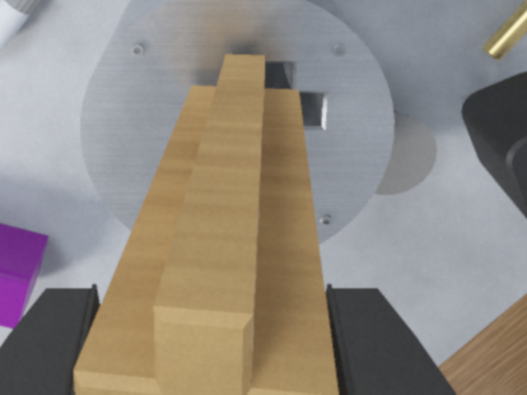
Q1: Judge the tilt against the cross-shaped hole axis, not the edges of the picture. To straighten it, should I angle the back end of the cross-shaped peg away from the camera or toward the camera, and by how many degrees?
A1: Away from the camera, 6 degrees

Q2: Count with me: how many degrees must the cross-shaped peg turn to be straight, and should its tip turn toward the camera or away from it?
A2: 6 degrees, toward the camera.

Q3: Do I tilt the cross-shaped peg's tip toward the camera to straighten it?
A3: Yes.

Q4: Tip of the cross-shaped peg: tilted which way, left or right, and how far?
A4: 5° to the right

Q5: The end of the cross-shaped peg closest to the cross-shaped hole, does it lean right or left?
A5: It leans right.

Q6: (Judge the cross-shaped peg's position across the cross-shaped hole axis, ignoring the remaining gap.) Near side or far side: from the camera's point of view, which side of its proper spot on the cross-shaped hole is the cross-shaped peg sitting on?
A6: Near side

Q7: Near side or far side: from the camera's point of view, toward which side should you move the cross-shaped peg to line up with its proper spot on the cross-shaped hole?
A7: Far side

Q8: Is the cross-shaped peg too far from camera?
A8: No

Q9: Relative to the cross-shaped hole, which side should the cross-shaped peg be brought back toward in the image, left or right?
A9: Right

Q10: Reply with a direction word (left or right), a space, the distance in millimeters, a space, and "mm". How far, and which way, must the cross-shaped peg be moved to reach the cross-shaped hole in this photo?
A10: right 9.1 mm
